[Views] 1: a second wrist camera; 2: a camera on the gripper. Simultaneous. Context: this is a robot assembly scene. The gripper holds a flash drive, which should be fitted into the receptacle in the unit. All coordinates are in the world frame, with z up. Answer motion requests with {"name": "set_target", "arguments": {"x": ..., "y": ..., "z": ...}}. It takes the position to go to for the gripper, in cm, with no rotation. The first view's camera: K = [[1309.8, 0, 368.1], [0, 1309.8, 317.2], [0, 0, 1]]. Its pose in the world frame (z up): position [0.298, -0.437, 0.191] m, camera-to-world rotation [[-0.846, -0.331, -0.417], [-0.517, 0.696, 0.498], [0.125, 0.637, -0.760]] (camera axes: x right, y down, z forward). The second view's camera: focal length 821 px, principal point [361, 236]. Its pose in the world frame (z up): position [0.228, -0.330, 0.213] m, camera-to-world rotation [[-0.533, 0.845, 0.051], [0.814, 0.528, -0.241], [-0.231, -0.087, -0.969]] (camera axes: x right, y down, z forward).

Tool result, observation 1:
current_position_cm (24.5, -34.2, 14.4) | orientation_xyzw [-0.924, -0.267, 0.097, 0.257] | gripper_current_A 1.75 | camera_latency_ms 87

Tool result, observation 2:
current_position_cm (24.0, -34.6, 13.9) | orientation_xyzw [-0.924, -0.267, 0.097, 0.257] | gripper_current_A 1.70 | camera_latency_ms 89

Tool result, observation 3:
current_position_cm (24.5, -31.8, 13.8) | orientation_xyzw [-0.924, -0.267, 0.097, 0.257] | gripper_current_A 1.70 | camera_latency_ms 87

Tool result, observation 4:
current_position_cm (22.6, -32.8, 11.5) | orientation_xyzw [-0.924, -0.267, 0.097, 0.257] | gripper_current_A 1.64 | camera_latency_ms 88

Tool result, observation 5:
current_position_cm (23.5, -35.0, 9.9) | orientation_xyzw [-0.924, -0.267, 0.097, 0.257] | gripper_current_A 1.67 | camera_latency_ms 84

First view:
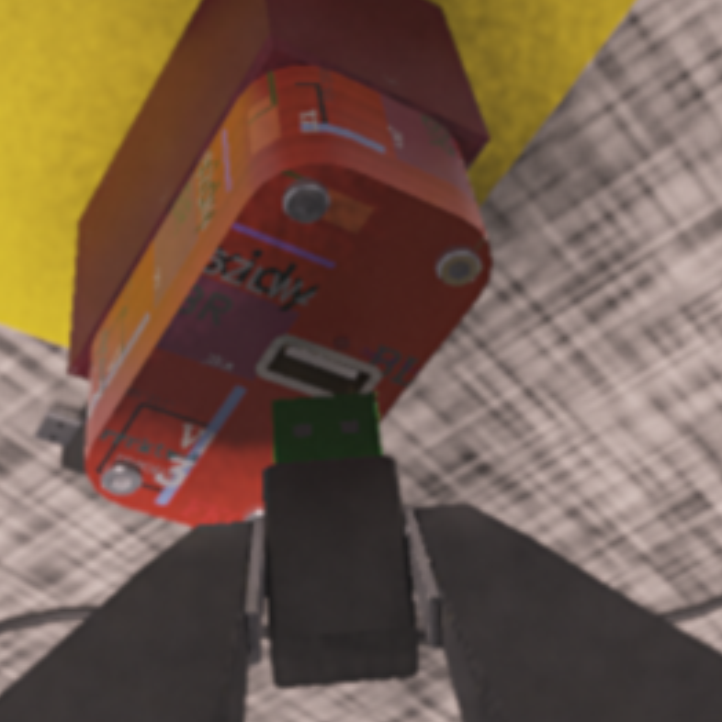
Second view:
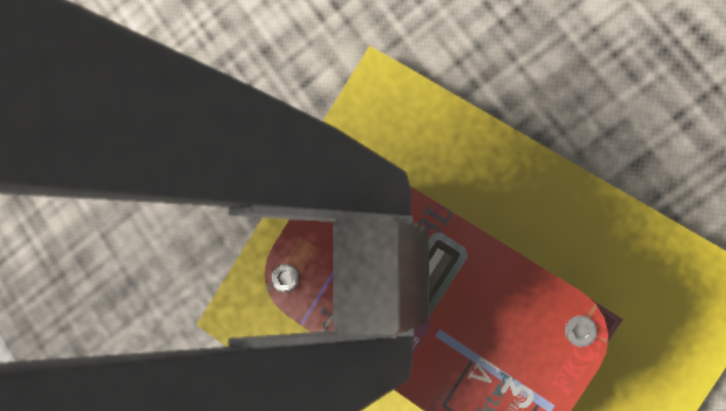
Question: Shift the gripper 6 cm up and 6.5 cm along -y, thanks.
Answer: {"name": "set_target", "arguments": {"x": 23.5, "y": -41.5, "z": 15.9}}
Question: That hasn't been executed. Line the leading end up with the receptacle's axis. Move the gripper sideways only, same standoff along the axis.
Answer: {"name": "set_target", "arguments": {"x": 23.4, "y": -34.9, "z": 9.9}}
